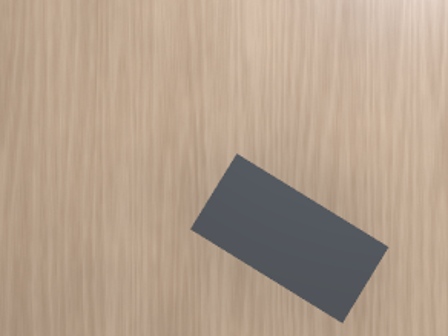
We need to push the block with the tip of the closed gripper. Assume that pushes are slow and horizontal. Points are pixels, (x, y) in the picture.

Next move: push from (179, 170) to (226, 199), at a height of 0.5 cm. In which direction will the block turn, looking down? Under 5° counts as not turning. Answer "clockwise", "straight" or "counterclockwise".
straight
